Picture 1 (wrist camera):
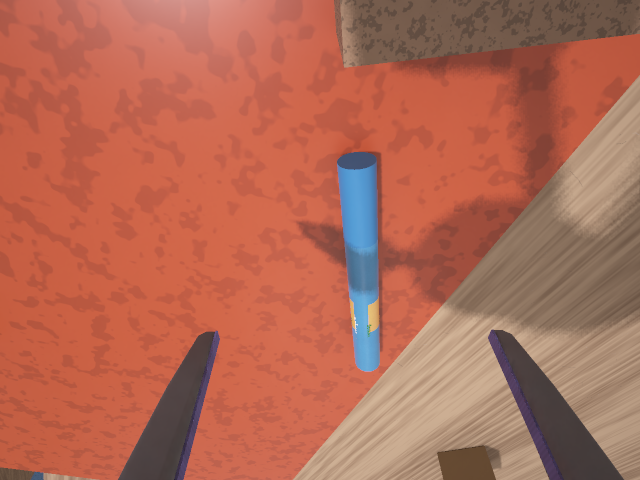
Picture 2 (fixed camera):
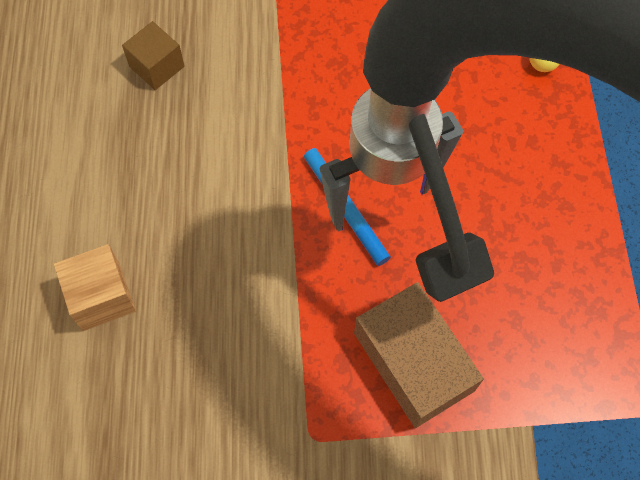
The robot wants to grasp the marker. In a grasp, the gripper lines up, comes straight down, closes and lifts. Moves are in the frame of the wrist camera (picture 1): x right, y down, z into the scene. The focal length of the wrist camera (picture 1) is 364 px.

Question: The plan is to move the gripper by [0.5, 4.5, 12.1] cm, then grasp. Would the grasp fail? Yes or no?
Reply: No

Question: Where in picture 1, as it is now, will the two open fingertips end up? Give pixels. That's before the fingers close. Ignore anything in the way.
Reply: [279, 356] and [408, 355]

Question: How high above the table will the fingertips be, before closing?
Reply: 0.8 cm

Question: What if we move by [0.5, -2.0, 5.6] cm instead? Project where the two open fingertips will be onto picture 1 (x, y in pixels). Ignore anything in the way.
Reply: [264, 258] and [444, 257]
